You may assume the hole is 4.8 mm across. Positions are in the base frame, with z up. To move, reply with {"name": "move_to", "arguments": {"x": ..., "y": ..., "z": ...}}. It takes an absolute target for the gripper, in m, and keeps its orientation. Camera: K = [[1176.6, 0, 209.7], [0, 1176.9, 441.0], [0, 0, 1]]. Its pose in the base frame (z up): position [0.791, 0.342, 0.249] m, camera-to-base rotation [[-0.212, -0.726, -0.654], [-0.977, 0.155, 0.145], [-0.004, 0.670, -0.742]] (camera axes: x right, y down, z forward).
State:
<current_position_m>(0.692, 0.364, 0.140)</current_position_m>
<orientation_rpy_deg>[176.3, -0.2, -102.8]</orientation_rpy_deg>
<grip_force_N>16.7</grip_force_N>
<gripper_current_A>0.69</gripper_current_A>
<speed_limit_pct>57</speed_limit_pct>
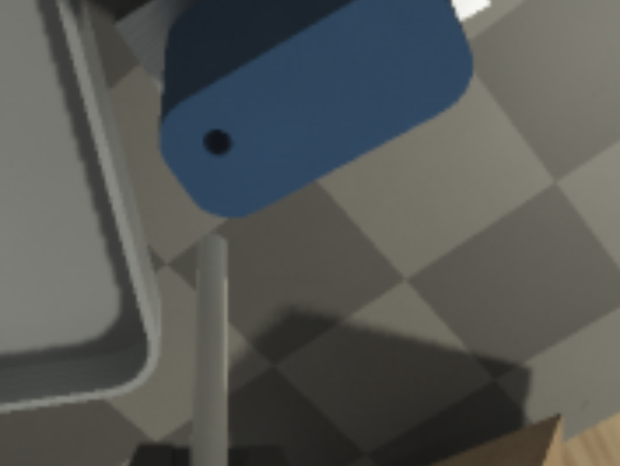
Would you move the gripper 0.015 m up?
{"name": "move_to", "arguments": {"x": 0.692, "y": 0.364, "z": 0.155}}
